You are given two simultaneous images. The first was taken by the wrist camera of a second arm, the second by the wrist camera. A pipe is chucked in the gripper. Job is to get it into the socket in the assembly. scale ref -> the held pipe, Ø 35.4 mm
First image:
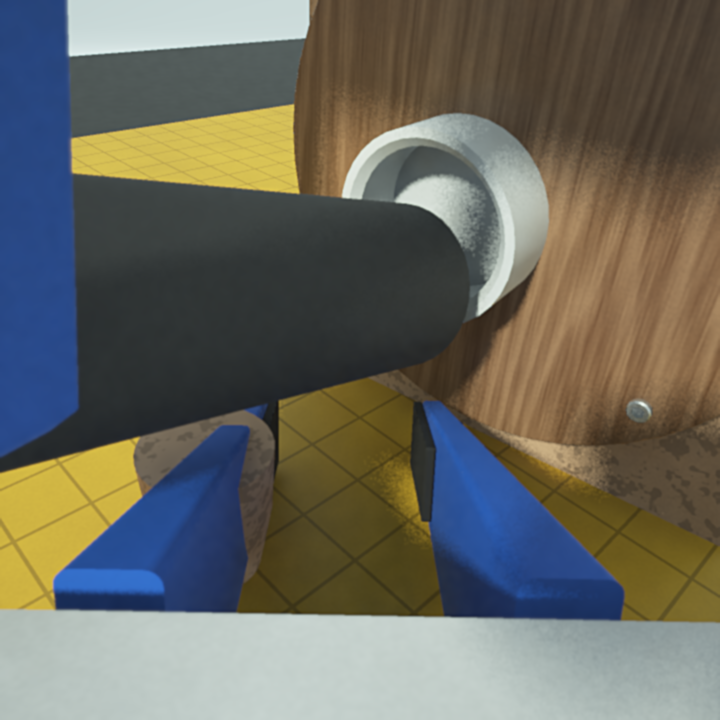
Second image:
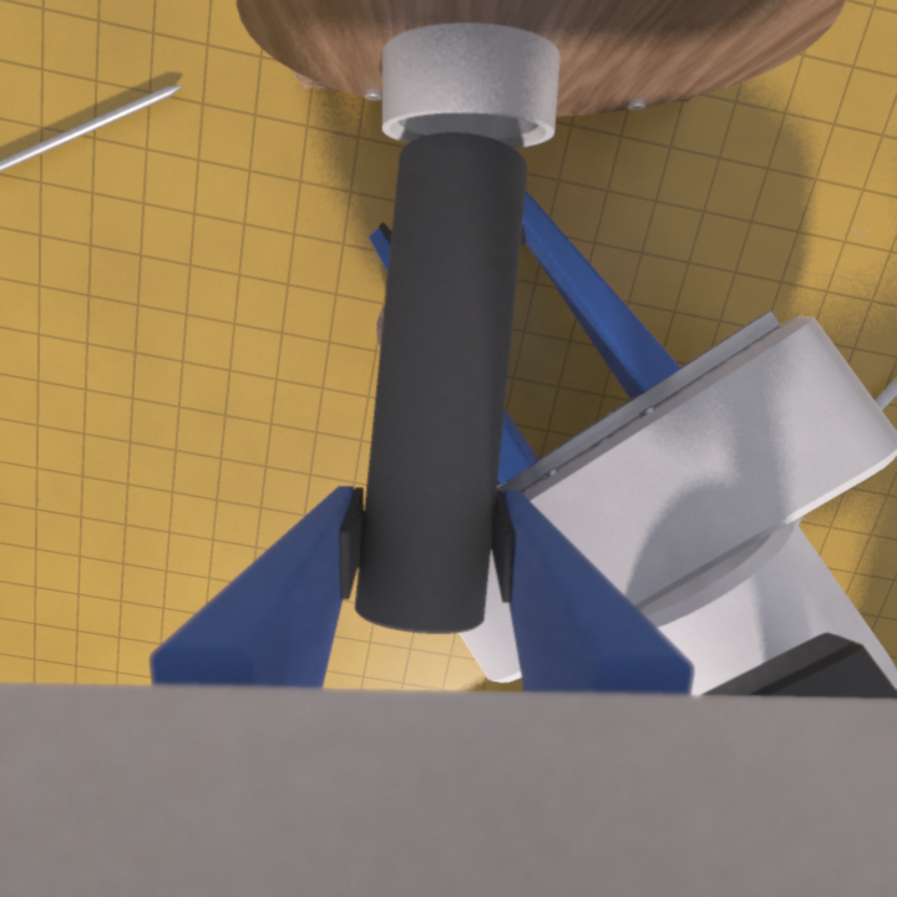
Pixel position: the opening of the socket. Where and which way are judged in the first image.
x=420, y=232
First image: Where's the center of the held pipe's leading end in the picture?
x=397, y=286
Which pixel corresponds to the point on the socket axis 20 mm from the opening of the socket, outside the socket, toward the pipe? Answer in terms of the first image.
x=365, y=262
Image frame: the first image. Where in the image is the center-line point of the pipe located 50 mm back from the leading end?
x=218, y=301
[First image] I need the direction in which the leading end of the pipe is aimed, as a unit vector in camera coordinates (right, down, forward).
[0.61, -0.14, 0.78]
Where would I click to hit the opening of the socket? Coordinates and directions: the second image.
x=467, y=132
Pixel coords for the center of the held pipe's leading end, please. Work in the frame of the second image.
x=463, y=167
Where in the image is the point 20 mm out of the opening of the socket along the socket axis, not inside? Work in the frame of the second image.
x=464, y=216
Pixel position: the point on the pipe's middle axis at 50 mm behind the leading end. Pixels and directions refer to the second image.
x=445, y=348
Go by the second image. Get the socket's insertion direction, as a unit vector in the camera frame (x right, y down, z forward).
[0.03, -0.96, -0.27]
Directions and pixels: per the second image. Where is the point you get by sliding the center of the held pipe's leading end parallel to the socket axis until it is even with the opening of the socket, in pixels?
x=464, y=141
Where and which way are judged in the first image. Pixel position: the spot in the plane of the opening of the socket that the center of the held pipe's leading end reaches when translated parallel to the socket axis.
x=413, y=276
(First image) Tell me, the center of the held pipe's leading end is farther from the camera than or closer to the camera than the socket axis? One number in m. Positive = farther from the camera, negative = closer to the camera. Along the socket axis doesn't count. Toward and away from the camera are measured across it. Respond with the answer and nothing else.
+0.0075
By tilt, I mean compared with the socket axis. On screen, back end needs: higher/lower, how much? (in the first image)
Lower, 15°
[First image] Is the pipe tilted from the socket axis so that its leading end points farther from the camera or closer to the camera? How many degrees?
Farther, 8 degrees
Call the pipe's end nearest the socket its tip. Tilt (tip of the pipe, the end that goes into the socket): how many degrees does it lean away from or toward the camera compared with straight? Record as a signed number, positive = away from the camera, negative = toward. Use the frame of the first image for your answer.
8°
